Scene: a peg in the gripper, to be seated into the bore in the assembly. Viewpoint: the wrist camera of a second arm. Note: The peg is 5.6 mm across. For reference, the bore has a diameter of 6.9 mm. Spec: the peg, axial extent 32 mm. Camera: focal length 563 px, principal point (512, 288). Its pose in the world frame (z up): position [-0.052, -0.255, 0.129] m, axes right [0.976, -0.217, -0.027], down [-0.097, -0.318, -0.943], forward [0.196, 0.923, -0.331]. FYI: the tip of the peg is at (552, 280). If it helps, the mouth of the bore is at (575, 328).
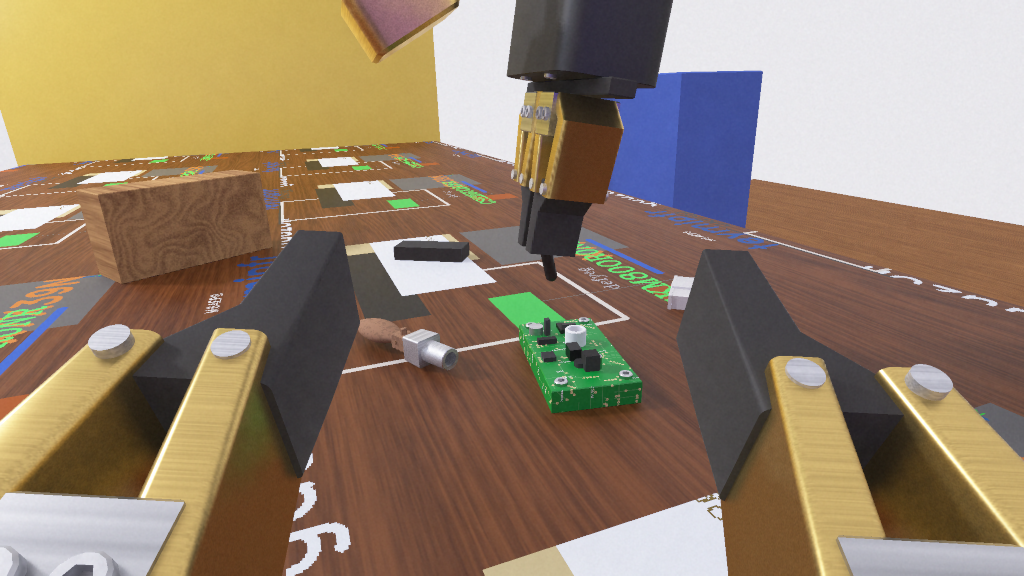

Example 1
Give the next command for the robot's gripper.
Tilt the peg's rear end 11° right and 3° to the far side, pivoting on its leading end. Shift the peg 11.2 mm right and 3.5 mm to the far side. Then guide it straight in.

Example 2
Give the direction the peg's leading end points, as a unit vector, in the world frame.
[0.19, 0.00, -0.98]

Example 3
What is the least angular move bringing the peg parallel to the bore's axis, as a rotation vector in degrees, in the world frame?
[0, 11, 0]

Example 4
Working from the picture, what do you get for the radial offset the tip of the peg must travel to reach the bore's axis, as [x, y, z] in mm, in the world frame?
[11.7, -0.1, 0.0]

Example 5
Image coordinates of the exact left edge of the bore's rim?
(568, 328)

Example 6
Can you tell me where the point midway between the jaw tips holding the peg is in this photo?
(545, 249)

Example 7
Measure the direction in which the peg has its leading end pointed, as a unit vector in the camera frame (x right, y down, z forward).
[0.22, 0.91, 0.36]

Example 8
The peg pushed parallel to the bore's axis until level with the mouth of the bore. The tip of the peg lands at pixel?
(552, 331)

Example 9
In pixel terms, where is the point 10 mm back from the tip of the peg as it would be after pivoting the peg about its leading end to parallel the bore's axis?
(552, 260)
